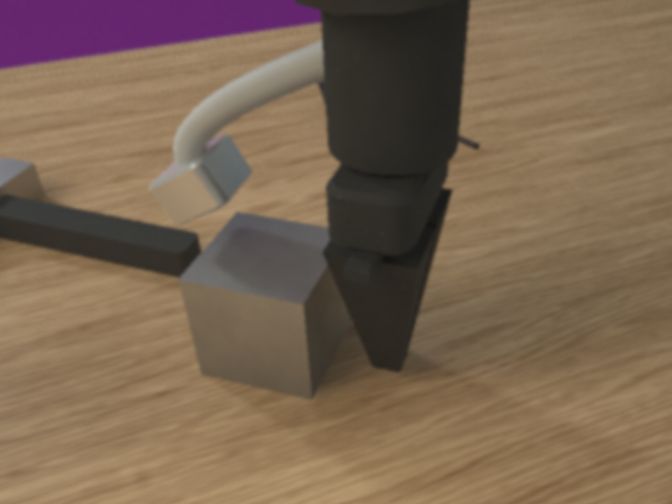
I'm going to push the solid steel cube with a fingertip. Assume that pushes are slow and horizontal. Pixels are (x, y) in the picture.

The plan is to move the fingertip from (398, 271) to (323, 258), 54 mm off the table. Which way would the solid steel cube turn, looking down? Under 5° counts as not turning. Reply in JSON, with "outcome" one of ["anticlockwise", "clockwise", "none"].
{"outcome": "anticlockwise"}

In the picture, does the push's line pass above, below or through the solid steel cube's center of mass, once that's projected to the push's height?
Above it

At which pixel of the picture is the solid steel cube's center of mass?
(273, 303)

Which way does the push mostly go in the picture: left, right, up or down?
left
